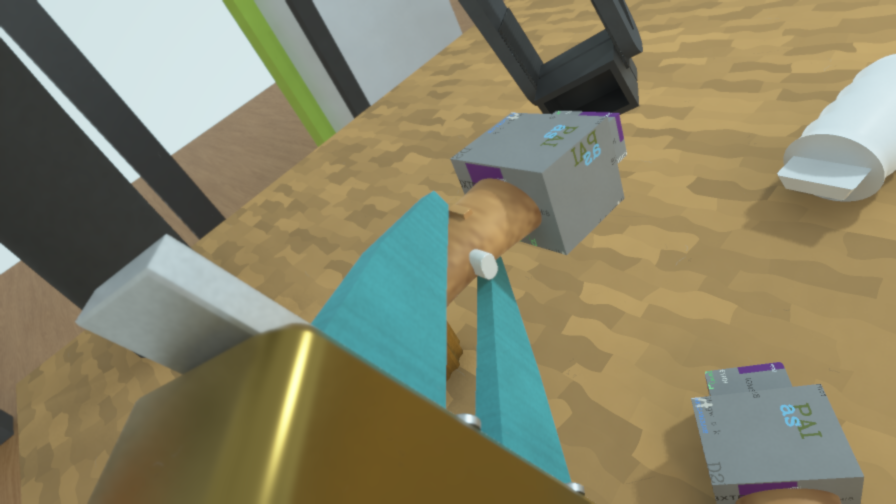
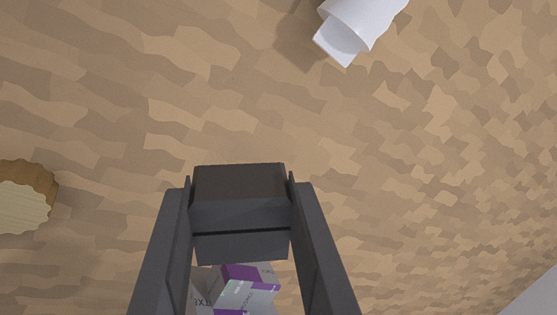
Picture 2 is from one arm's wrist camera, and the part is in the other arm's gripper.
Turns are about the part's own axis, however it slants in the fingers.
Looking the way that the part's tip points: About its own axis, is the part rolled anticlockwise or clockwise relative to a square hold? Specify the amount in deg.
6° clockwise
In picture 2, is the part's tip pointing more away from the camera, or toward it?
toward
